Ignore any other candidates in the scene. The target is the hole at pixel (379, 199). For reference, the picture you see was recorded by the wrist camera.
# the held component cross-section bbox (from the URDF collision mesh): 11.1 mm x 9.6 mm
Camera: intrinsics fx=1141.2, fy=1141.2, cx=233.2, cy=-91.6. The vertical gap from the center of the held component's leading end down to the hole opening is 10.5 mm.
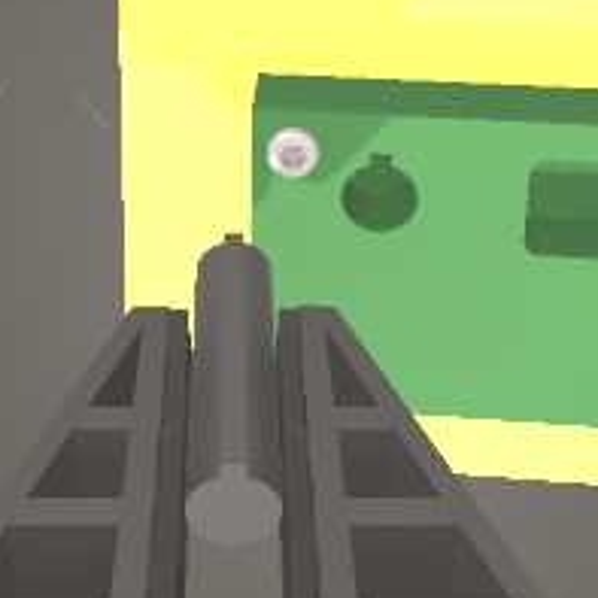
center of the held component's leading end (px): (233, 272)
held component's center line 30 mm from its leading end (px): (233, 478)
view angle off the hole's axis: 30°
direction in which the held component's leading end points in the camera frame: [0.00, -0.41, 0.91]
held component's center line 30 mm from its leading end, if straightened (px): (205, 445)
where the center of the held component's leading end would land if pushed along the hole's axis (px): (241, 227)
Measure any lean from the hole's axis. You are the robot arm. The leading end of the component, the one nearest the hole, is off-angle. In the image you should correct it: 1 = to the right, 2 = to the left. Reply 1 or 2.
1
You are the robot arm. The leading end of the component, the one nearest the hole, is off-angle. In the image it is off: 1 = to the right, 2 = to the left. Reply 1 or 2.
2
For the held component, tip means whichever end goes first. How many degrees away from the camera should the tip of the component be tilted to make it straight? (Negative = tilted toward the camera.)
8°
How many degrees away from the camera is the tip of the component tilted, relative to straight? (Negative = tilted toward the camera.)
-8°
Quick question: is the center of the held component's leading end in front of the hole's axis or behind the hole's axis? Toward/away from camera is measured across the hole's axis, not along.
behind
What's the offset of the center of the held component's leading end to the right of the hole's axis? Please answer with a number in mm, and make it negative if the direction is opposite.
-18
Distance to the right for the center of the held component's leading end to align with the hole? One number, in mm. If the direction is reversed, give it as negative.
18
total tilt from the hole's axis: 10°
